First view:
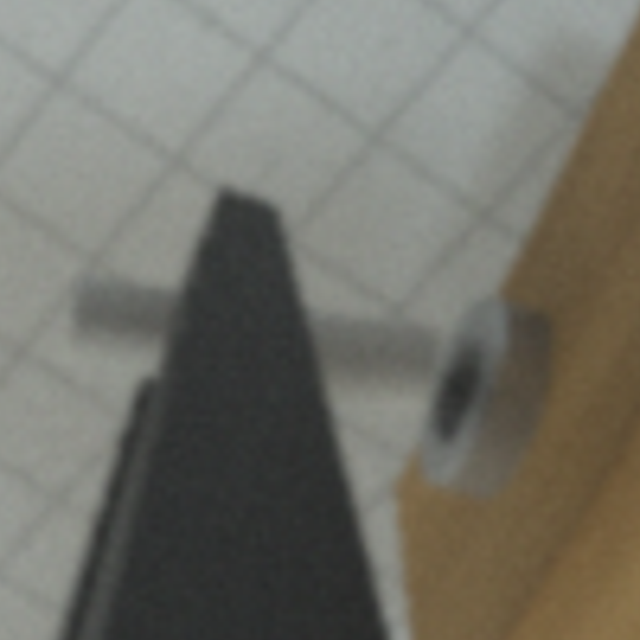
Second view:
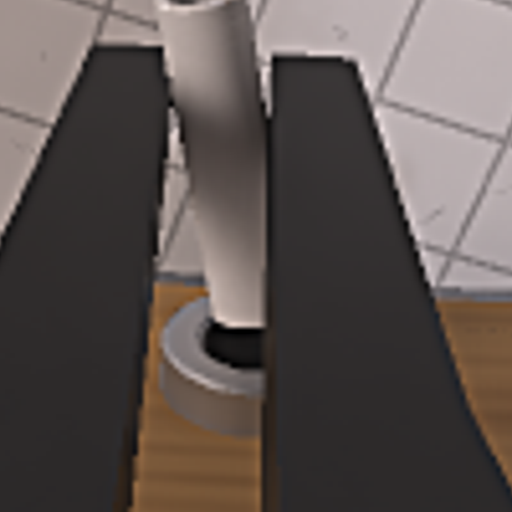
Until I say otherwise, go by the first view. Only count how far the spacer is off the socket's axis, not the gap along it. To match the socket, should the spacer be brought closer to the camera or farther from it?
Closer

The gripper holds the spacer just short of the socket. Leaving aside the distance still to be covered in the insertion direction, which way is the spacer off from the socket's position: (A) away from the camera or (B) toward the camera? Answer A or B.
A

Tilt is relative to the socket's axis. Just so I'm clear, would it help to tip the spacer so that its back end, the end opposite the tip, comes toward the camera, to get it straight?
Yes

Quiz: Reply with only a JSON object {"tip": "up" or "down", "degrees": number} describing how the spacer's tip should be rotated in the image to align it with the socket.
{"tip": "down", "degrees": 9.8}

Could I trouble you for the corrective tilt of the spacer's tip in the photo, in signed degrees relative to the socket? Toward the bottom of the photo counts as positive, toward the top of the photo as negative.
+9.8°

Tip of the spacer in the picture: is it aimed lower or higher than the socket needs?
higher
